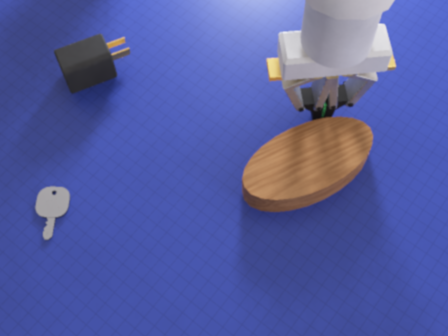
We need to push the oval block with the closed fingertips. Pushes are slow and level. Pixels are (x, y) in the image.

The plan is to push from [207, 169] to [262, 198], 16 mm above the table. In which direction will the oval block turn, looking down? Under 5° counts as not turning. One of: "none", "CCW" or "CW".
CCW
